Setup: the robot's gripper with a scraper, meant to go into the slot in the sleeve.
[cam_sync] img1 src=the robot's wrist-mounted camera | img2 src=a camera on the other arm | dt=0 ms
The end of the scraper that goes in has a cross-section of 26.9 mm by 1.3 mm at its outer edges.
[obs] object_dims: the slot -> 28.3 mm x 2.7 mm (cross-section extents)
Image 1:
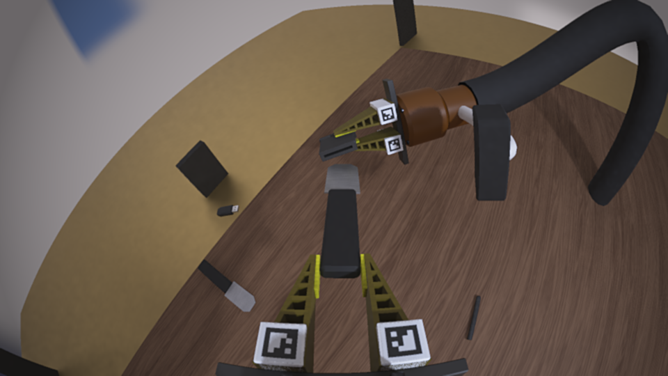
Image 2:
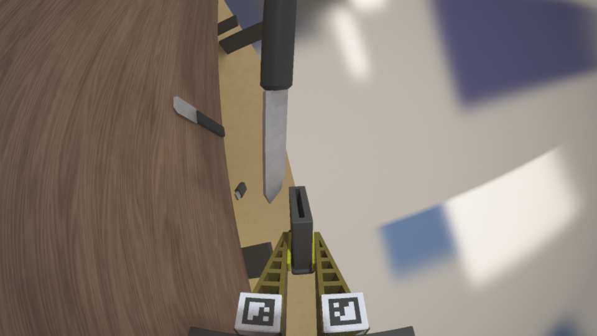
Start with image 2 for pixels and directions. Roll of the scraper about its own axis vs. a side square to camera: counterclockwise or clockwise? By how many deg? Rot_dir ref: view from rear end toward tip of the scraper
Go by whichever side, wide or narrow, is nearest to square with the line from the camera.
clockwise, 21°

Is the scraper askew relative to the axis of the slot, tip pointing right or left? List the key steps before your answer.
Tip at (275, 196)
50 mm back along its center line: (276, 95)
If it were straight, that would be at (269, 95)
The difference has a component of 7.3 px right
At about 2.29 px/mm, that's 7.3 / 2.29 = 3.2 mm
Its rear end leans asin(3.2 / 50) = 4° that way, so its tip points left
=> left

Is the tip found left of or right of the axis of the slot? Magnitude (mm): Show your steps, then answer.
Tip at (275, 196), slot at (299, 201)
Gap along the axis ≈ 3.9 mm
Pushed straight in, it lands at (275, 202)
Its miss has a component of 23.6 px left
Scale that way ≈ 1.93 px/mm
Offset = 23.6 / 1.93 = 12.2 mm
=> left, 12.2 mm

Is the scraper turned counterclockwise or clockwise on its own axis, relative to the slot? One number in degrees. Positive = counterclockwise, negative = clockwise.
-21
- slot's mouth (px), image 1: (338, 151)
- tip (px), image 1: (342, 164)
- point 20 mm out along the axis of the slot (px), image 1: (338, 161)
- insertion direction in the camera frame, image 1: [0.00, -0.54, 0.84]
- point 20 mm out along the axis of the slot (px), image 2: (298, 166)
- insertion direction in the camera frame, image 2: [0.01, 0.91, 0.40]
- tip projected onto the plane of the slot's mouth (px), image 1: (342, 162)
